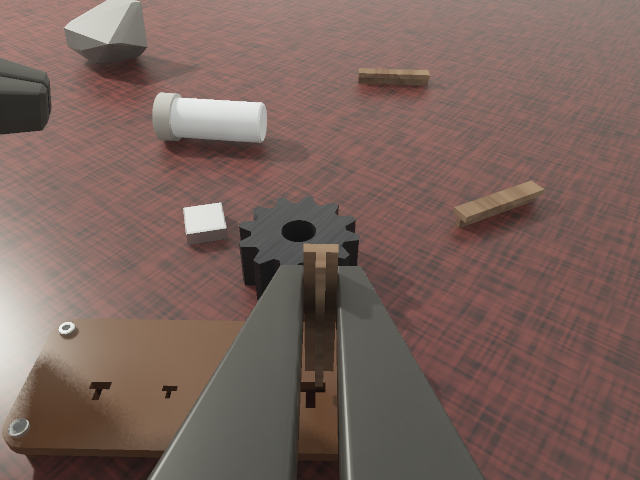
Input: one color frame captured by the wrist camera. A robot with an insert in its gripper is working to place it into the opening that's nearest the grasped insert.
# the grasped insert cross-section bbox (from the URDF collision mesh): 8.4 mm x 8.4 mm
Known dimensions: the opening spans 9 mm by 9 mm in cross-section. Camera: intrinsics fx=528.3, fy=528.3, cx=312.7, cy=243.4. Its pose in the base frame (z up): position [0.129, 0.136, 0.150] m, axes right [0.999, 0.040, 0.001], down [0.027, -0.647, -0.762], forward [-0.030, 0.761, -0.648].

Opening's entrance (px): [310, 394]
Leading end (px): [319, 374]
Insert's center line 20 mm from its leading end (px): [319, 329]
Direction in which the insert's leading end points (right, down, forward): [0.00, 0.76, 0.65]
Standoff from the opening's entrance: 7.2 mm
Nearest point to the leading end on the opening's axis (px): [310, 380]
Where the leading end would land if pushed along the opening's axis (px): [318, 388]
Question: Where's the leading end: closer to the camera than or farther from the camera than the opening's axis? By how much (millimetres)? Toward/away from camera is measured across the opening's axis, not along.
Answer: 2.2 mm farther
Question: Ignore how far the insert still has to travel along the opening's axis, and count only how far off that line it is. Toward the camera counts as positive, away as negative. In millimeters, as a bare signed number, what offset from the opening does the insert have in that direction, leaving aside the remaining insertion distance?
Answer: -2.2
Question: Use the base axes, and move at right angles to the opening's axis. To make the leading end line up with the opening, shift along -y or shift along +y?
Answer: -y
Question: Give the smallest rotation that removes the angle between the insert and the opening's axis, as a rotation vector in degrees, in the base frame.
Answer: [0, 0, 0]
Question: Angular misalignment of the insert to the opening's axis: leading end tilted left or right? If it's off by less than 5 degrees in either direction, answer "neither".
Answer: neither
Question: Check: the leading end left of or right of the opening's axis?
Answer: Right
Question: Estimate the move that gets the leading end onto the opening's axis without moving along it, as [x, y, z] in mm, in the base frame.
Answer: [-2.4, -2.3, 0.0]
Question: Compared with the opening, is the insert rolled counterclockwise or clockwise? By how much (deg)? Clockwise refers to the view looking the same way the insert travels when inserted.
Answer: 0 degrees
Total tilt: 0 degrees
